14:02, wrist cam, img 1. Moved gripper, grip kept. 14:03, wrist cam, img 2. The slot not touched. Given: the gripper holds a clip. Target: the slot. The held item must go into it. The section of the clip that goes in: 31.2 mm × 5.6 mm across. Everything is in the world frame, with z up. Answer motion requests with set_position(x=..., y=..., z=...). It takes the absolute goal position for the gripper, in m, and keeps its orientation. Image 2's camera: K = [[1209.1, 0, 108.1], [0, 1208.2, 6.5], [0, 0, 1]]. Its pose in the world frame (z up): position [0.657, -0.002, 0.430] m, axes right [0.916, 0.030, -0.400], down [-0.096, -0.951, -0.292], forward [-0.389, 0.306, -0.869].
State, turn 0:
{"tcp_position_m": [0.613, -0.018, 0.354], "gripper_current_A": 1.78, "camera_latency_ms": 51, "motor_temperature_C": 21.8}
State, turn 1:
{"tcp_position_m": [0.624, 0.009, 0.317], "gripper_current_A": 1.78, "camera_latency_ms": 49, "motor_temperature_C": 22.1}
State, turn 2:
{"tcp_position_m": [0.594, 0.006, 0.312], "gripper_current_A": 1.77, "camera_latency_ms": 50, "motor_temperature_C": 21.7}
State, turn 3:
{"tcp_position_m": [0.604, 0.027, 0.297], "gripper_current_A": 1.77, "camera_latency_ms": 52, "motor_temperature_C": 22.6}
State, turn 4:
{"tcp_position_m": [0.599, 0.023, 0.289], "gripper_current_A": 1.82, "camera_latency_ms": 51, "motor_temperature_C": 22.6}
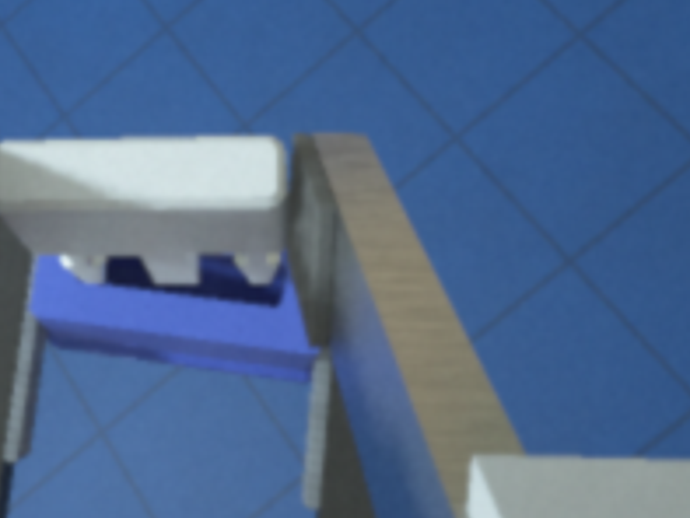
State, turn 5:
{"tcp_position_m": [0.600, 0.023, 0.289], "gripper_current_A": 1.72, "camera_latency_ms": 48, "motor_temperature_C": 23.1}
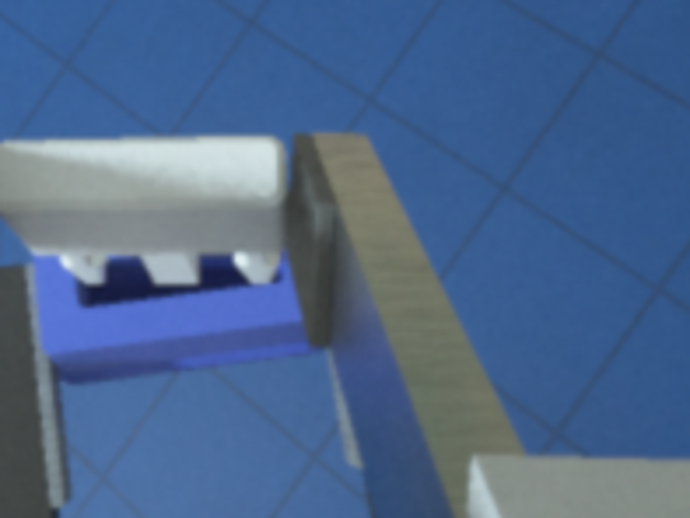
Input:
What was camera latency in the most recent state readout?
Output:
48 ms

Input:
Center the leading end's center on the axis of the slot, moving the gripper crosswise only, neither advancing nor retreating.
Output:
set_position(x=0.600, y=0.023, z=0.289)
